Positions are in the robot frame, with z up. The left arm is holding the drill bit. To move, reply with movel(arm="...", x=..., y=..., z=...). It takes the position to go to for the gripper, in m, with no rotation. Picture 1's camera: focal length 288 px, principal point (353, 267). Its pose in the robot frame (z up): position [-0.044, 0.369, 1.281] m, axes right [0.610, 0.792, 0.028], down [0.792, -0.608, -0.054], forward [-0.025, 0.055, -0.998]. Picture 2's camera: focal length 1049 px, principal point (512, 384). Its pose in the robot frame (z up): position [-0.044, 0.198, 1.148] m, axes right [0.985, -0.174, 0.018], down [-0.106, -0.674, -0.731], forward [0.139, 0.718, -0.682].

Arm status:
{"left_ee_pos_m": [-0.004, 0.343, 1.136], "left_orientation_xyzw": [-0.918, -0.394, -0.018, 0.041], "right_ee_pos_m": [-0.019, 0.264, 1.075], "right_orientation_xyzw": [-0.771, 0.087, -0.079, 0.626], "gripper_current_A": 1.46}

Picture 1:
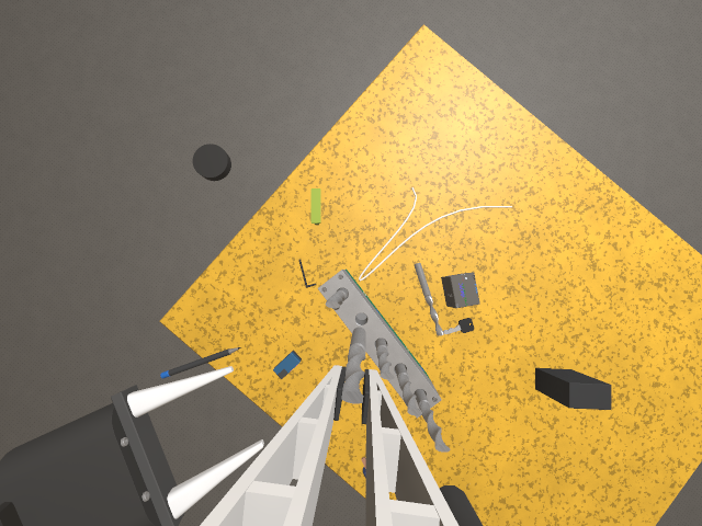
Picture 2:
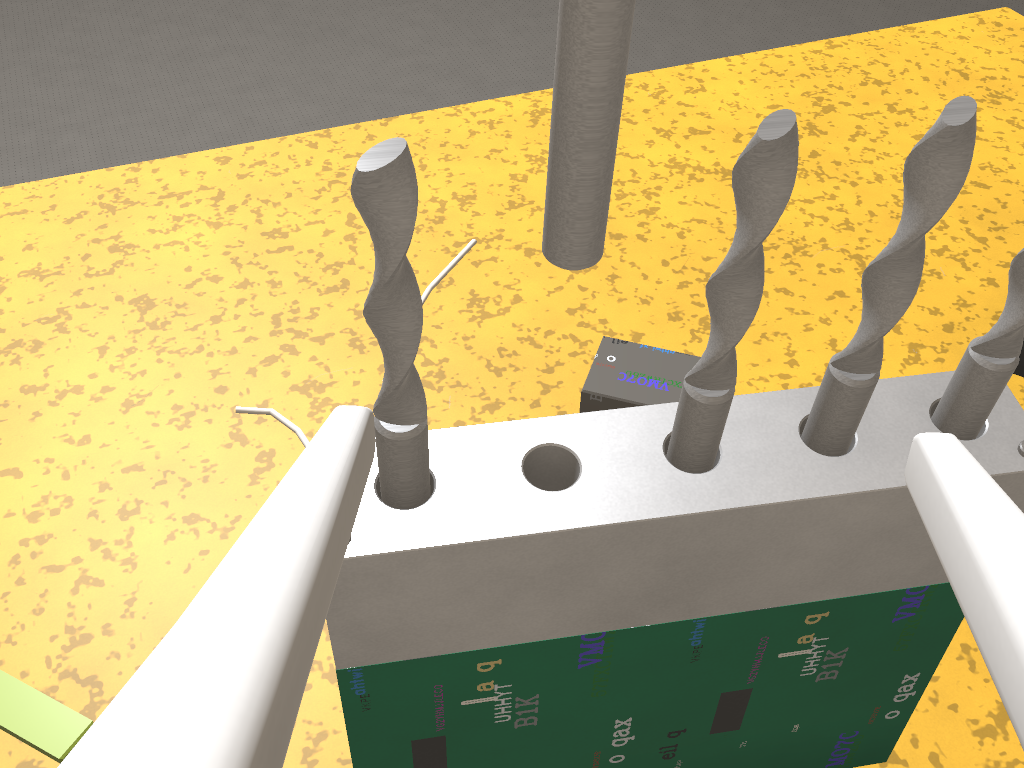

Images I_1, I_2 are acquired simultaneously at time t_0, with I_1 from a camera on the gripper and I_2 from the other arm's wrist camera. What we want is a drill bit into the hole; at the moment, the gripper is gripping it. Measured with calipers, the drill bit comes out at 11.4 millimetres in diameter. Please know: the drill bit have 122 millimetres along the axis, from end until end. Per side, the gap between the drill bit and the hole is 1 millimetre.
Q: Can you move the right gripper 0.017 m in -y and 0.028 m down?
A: movel(arm="right", x=-0.019, y=0.247, z=1.047)
